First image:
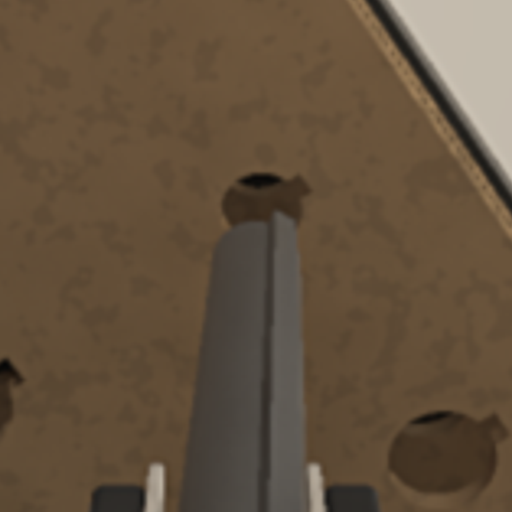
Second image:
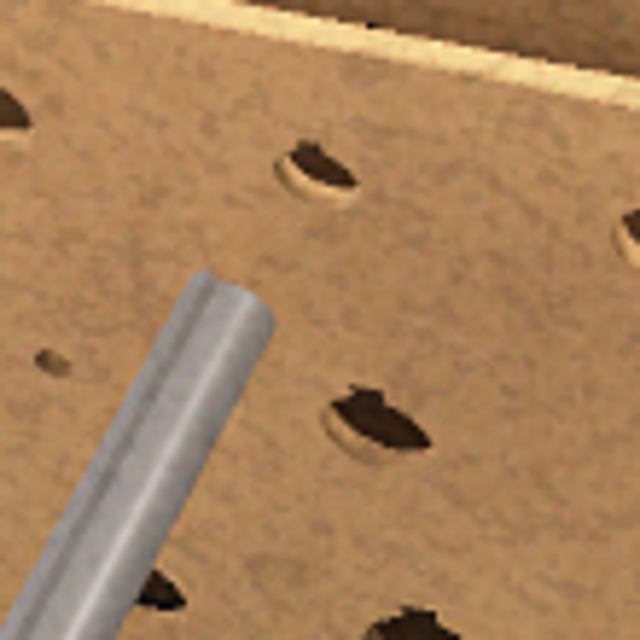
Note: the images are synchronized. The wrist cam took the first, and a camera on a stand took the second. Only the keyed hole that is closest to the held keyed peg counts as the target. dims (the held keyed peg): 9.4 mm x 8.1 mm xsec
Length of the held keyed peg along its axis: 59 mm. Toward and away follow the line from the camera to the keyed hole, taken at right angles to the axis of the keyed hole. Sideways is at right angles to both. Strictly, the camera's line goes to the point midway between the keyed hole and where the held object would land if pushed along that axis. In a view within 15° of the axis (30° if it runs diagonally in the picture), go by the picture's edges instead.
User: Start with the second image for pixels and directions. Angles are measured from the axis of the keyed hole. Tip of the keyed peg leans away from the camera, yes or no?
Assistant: No

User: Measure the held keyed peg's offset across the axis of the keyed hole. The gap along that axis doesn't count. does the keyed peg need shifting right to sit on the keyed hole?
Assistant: yes

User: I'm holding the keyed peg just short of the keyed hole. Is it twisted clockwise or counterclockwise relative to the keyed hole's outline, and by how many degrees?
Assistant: Counterclockwise, 26 degrees.
